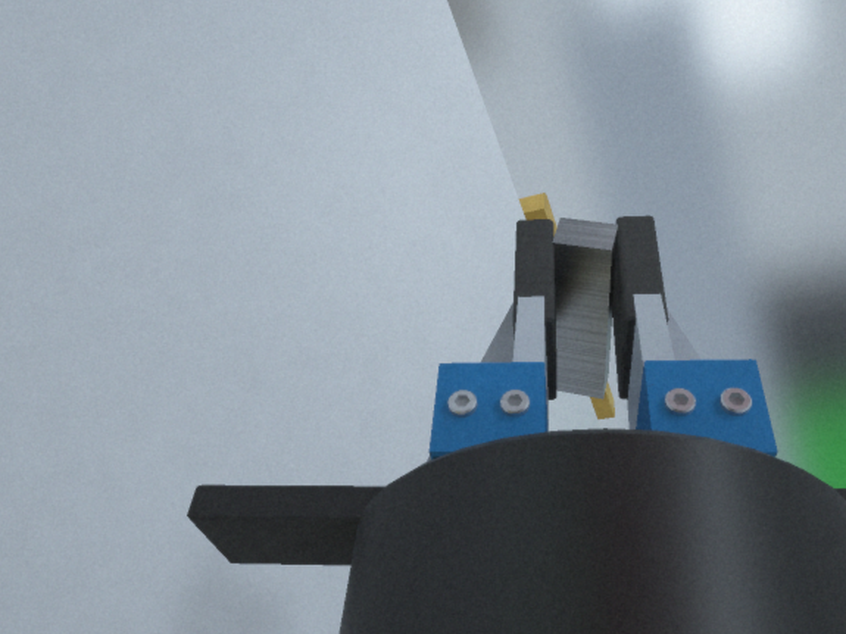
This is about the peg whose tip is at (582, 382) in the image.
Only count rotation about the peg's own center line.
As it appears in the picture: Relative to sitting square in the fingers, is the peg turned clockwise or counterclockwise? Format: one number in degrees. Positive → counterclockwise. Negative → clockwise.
-13
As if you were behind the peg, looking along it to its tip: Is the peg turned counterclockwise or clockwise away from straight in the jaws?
clockwise
